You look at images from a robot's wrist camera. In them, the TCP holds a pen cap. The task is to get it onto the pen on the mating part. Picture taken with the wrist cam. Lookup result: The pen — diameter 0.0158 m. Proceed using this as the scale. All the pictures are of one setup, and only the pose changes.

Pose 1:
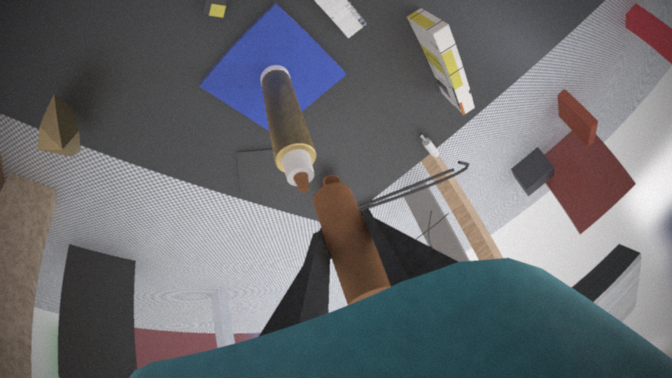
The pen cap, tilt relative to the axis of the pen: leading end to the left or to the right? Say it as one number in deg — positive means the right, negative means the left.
-1
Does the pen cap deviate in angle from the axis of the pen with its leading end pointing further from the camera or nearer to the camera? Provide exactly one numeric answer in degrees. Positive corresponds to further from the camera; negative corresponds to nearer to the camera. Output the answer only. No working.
4
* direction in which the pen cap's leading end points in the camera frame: [-0.30, -0.71, 0.64]

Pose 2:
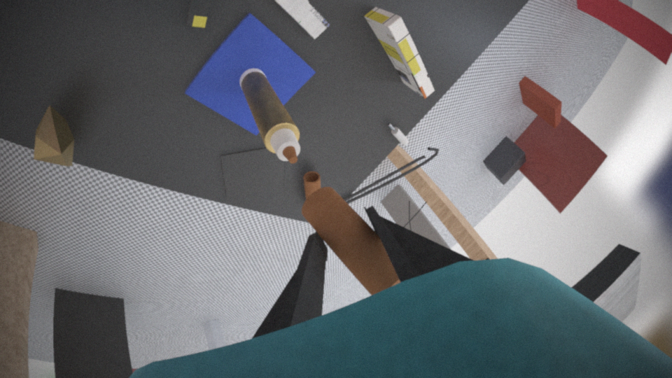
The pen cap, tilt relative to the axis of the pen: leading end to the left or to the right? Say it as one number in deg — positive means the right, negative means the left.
-11
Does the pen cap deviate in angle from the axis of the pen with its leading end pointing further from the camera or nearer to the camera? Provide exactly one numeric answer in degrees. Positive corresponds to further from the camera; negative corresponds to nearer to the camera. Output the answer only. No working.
-4
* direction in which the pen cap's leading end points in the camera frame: [-0.61, -0.61, 0.51]

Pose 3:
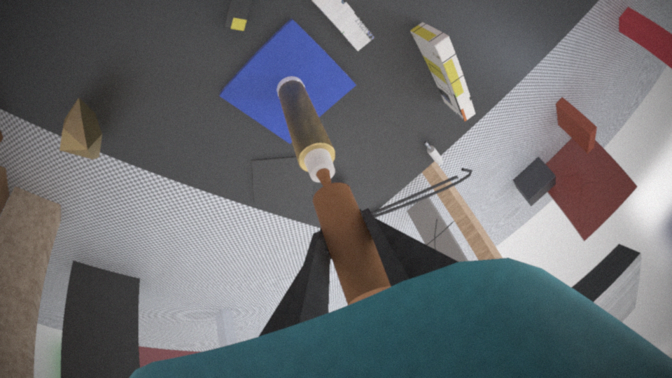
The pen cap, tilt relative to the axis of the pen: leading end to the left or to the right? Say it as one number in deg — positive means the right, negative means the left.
0
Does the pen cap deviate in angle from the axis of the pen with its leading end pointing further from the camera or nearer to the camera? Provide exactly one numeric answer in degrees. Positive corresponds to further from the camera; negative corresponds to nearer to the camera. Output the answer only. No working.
0
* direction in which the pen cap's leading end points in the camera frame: [-0.30, -0.71, 0.64]

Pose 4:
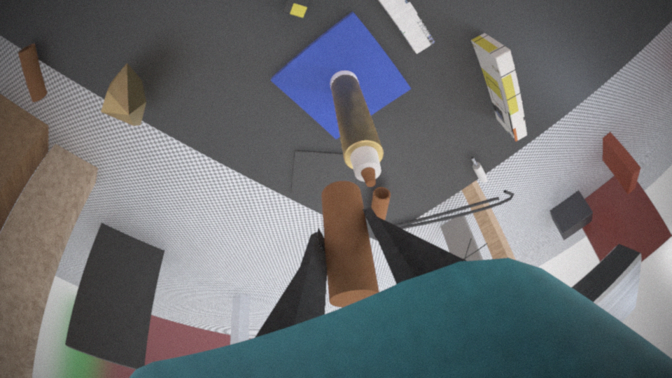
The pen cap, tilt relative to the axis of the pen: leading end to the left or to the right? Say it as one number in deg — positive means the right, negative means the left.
1
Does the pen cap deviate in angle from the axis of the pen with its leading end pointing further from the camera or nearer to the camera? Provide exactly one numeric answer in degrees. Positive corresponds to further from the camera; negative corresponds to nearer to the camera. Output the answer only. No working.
1
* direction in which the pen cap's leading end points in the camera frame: [-0.09, -0.73, 0.68]

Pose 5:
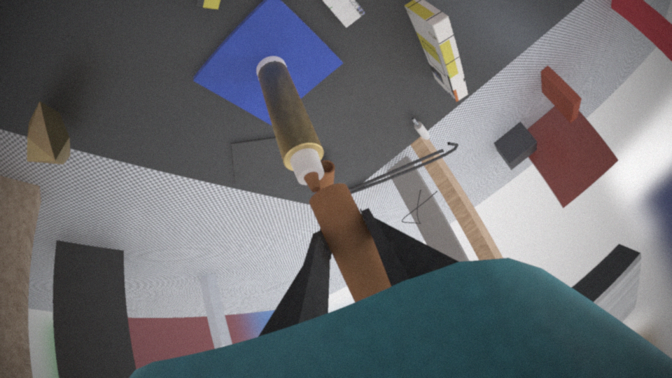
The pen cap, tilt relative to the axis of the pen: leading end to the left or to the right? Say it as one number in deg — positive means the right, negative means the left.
-3
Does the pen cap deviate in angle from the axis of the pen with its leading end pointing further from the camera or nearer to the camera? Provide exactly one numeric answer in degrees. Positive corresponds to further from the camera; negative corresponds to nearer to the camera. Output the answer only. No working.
-8
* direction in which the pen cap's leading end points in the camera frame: [-0.41, -0.83, 0.37]

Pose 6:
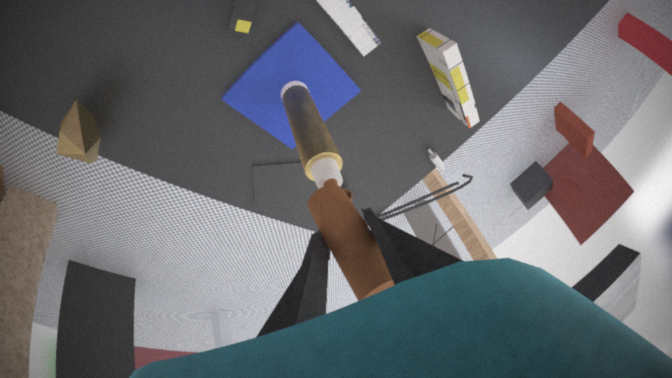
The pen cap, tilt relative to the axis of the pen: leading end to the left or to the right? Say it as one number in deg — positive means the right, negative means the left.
-8
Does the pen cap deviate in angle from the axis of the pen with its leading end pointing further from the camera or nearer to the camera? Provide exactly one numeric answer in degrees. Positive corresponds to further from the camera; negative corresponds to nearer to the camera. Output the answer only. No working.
1
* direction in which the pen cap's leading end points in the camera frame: [-0.43, -0.65, 0.63]

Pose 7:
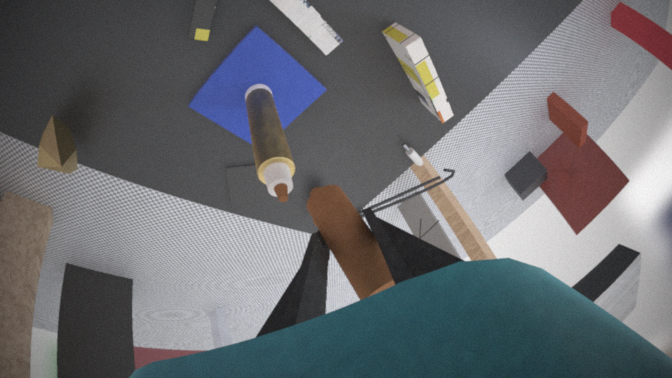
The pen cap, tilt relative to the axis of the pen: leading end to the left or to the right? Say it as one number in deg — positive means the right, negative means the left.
-8
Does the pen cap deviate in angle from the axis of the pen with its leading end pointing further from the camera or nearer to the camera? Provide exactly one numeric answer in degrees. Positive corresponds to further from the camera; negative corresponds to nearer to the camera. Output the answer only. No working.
2
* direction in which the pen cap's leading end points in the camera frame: [-0.45, -0.65, 0.61]

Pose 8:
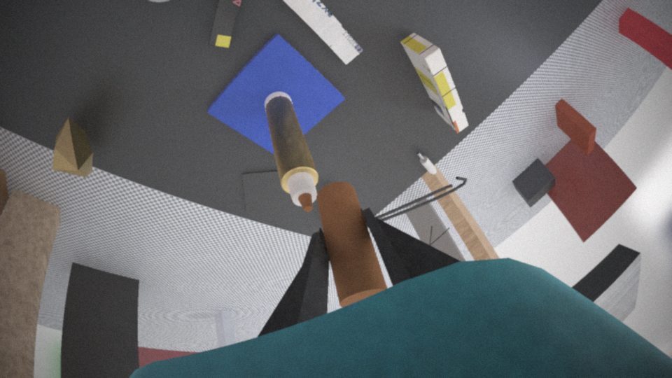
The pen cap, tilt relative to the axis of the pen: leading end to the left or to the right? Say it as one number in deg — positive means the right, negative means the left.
5
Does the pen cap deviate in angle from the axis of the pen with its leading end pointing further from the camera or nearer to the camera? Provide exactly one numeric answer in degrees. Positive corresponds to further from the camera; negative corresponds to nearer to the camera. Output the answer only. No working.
1
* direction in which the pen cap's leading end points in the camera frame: [-0.21, -0.72, 0.66]
